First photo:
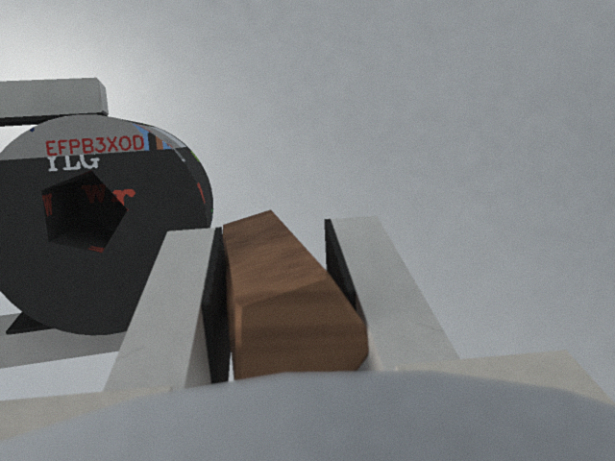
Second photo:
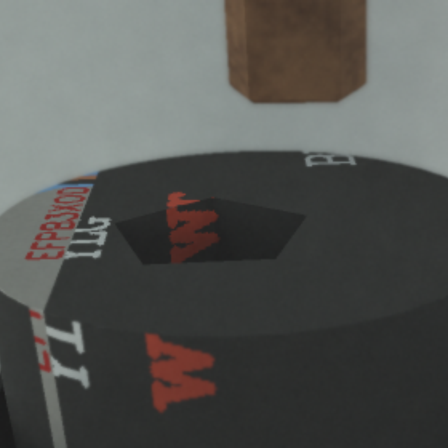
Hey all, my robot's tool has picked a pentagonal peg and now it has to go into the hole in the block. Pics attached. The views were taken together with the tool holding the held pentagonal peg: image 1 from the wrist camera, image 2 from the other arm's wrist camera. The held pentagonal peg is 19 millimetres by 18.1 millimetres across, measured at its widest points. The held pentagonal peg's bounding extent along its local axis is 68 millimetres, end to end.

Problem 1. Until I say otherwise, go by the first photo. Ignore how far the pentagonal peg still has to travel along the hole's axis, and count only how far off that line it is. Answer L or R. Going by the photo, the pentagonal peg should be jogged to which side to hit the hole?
L
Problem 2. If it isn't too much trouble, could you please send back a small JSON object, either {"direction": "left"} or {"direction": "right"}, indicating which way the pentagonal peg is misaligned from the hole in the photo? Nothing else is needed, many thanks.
{"direction": "right"}
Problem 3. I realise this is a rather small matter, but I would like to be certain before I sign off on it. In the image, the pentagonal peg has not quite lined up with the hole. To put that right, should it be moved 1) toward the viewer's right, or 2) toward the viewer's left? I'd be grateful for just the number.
2
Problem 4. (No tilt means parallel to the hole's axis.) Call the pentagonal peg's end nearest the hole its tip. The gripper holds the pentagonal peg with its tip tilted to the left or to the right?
The tip is tilted to the left.
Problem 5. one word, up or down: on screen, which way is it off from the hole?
down
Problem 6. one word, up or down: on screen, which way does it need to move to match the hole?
up
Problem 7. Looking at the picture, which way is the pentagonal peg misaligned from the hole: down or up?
Down
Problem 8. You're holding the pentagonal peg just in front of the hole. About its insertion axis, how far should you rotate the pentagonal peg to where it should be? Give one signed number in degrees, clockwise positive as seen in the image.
-5°
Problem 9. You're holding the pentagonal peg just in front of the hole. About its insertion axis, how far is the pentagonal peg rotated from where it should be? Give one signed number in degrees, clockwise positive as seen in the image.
+5°
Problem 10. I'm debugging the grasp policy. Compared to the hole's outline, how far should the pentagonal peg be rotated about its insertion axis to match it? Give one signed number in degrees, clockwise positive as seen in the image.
-5°
